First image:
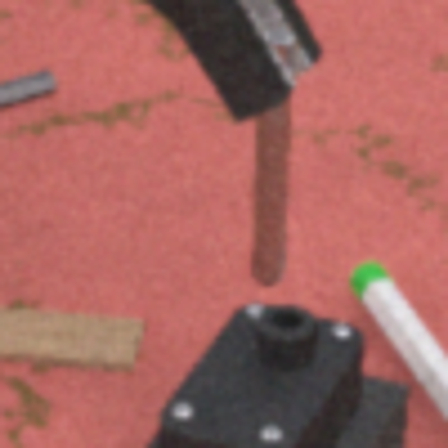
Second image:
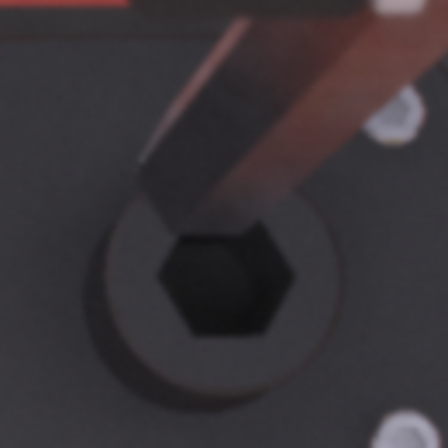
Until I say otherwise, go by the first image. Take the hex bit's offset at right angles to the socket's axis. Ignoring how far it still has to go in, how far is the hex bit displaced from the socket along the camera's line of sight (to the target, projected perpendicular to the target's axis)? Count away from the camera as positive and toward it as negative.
-2.4 mm

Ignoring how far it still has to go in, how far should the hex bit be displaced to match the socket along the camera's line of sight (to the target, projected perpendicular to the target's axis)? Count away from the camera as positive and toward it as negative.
+2.4 mm

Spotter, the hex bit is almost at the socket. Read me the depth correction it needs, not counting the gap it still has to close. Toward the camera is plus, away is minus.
-2.4 mm

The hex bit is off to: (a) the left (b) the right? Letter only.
a
